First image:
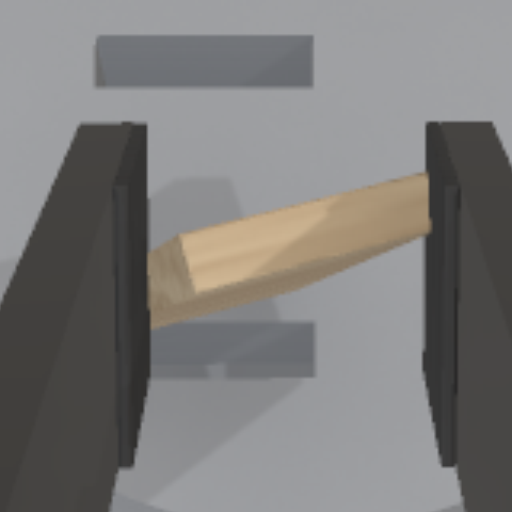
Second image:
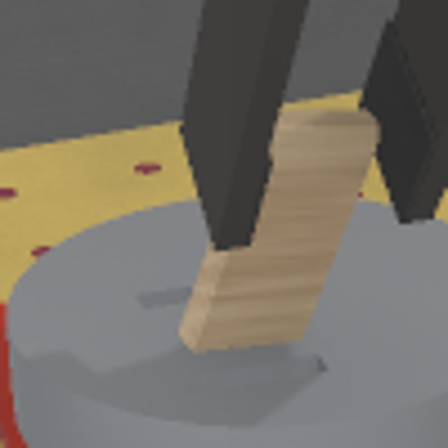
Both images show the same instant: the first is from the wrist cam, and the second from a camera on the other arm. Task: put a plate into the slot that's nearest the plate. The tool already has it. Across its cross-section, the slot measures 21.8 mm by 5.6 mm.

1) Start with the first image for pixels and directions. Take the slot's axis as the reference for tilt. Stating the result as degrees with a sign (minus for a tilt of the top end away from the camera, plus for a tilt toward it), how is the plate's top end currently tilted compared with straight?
+12°
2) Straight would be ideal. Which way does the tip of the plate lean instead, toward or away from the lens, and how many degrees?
Away from the lens, 12°
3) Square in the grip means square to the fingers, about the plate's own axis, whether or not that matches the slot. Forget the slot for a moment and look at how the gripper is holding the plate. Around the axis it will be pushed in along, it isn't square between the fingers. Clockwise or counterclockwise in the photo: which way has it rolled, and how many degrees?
counterclockwise, 16 degrees
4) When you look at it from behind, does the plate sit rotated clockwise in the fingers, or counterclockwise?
counterclockwise
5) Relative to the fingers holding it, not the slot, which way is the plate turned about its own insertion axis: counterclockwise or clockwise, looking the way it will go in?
Counterclockwise
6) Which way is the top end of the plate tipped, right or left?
It's tipped right.
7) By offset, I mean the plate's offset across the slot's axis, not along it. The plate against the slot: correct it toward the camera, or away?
toward the camera
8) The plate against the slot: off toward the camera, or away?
away
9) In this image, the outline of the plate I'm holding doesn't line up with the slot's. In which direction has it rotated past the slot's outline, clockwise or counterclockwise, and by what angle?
Counterclockwise, 18°.
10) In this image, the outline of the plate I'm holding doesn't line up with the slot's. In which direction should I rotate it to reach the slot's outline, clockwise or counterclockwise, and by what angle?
Clockwise, 18°.
